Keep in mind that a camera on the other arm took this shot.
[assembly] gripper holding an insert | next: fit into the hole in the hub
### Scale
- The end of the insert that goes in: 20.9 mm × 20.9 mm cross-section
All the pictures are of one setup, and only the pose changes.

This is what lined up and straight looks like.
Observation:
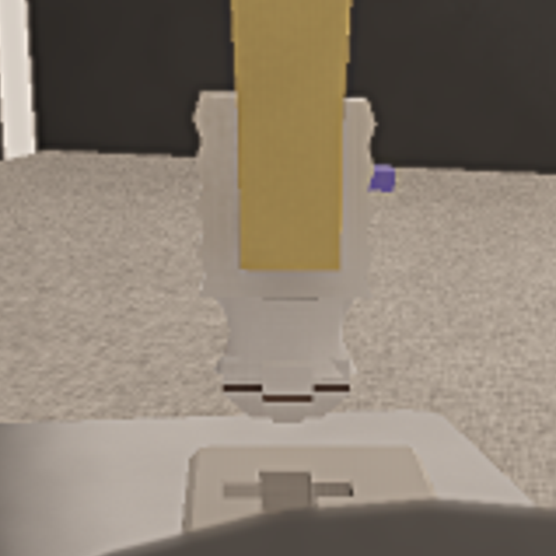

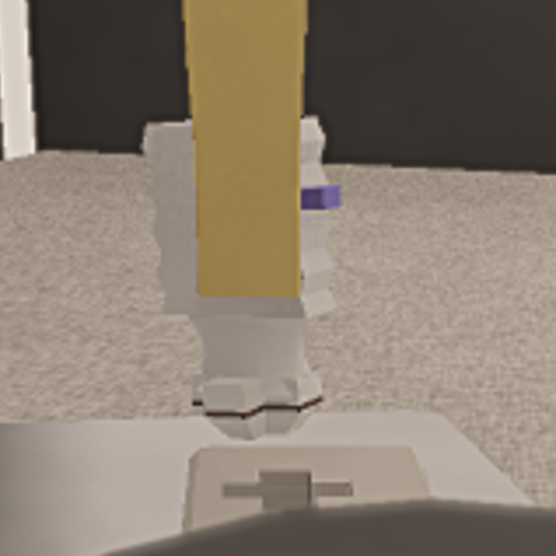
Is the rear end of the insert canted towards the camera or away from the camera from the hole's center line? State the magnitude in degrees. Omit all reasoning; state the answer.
Away, 2°
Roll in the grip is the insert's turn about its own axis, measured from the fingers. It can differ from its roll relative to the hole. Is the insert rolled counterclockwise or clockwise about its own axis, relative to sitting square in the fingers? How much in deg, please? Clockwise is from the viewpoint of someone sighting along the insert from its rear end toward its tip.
Clockwise, 31°
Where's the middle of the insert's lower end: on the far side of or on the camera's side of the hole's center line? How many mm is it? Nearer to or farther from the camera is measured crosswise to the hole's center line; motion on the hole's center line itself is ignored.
Far side, 4.1 mm
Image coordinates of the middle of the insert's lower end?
(260, 431)
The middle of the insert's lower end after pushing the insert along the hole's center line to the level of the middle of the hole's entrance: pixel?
(261, 482)
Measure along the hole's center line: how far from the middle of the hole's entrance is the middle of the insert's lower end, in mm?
9.3 mm

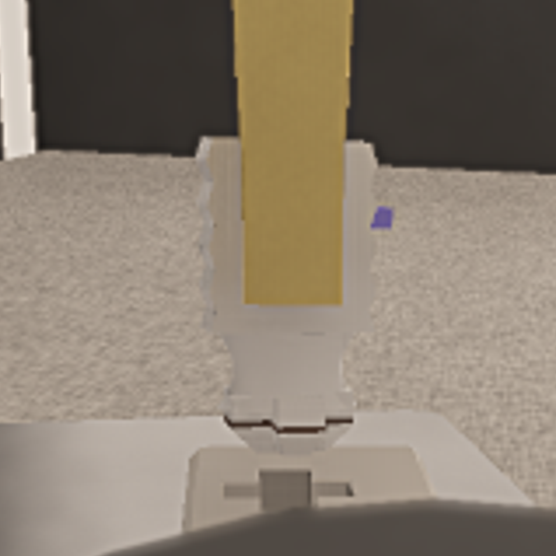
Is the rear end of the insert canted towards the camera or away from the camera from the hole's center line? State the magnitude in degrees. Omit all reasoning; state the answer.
Away, 4°
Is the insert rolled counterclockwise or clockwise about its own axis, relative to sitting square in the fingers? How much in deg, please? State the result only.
Counterclockwise, 11°
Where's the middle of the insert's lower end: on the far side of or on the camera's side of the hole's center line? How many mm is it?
Far side, 2.3 mm
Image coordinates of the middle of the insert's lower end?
(288, 448)
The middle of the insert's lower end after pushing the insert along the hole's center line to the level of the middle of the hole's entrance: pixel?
(288, 484)
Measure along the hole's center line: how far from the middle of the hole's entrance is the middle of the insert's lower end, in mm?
6.5 mm
